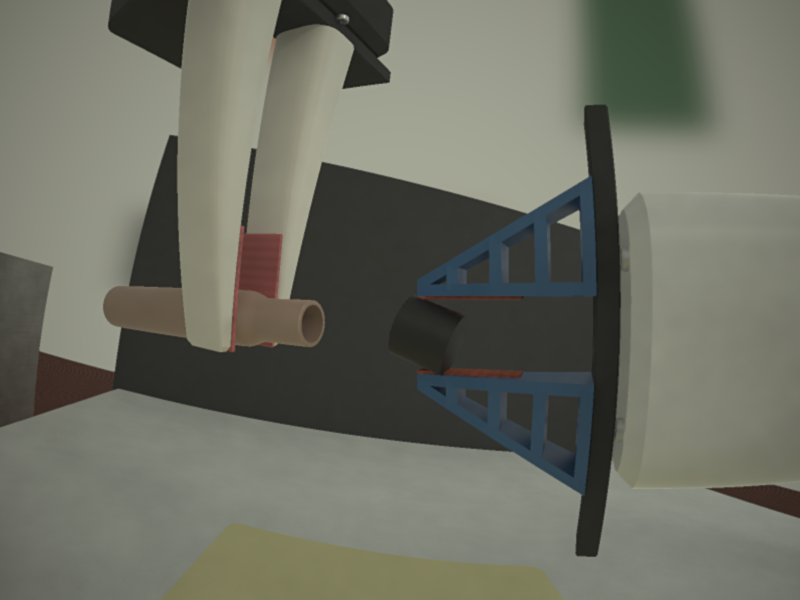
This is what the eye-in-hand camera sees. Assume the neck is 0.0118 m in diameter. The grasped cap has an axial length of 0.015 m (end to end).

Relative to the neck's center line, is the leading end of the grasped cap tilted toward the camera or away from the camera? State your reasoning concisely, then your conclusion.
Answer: If it were straight, the grasped cap would be seen about 67° from end-on
It's seen about 71° from end-on
Its rear end leans 71 - 67 = 4° away from the camera, so its leading end points toward the camera
Final answer: Toward
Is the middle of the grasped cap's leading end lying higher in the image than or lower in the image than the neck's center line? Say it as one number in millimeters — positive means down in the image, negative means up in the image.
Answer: -1.5
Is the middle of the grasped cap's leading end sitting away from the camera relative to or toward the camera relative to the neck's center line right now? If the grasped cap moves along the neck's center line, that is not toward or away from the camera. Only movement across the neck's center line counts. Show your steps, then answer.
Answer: Leading end at (403, 324), neck at (312, 323)
Gap along the axis ≈ 18.5 mm
Pushed straight on, it lands at (342, 320)
Its miss has a component of 29.7 px away from the camera
Scale that way ≈ 2.02 px/mm
Offset = 29.7 / 2.02 = 14.7 mm
Final answer: Away
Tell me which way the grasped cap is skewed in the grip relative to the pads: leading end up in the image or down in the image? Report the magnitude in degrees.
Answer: Up, 20 deg
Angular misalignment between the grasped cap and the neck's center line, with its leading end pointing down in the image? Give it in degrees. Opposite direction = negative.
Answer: -18
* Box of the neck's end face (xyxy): [298, 300, 325, 347]
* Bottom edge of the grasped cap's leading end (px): (392, 353)
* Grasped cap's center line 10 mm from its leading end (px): (437, 338)
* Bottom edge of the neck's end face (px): (310, 347)
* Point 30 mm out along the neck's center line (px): (424, 332)
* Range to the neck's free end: 11.4 cm
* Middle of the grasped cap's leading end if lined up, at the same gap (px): (378, 328)
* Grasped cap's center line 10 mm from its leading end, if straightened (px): (439, 326)
